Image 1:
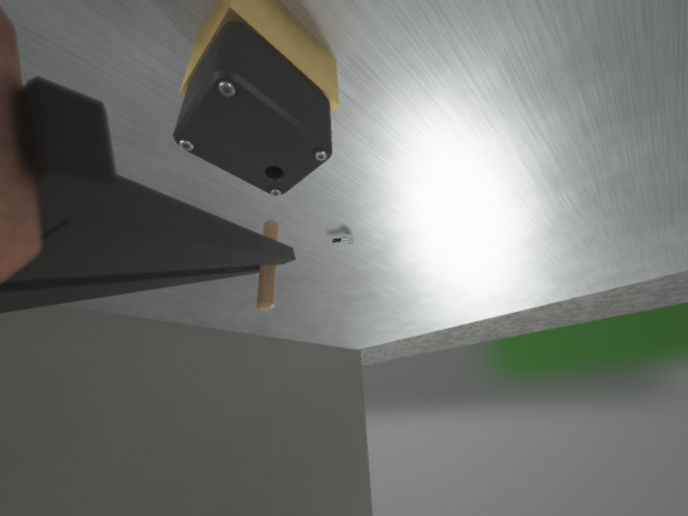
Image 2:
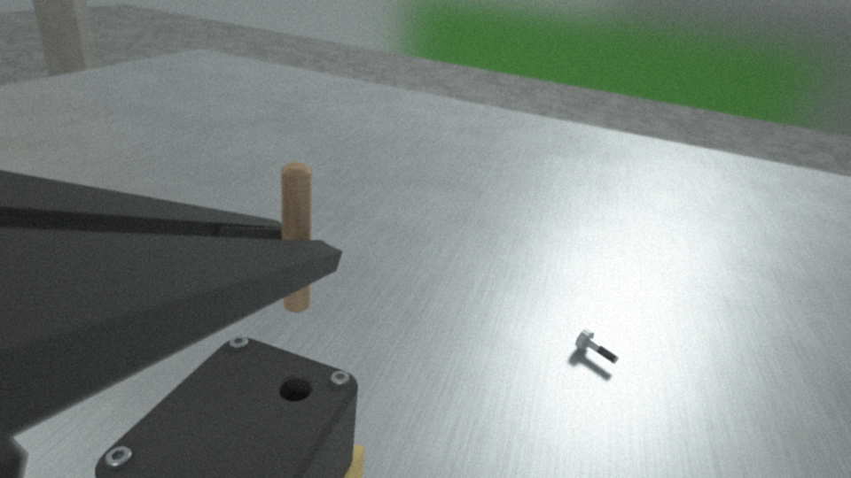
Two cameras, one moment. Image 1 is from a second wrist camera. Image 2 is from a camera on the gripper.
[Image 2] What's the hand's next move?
It's lined up and straight, so slide it straight in.
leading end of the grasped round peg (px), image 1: x=271, y=222
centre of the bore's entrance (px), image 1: x=274, y=173
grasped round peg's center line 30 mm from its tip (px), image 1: x=266, y=289
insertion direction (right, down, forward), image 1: [-0.05, -0.89, 0.46]
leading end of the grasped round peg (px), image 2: x=296, y=307
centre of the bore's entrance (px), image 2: x=295, y=388
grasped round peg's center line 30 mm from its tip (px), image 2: x=296, y=197
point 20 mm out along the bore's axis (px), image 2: x=295, y=330
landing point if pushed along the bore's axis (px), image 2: x=297, y=386
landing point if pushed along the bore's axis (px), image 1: x=274, y=174
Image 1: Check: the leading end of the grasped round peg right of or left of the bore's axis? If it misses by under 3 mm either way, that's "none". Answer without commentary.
none
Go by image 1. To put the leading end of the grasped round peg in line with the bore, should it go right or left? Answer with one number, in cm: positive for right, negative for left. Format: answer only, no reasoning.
-0.04
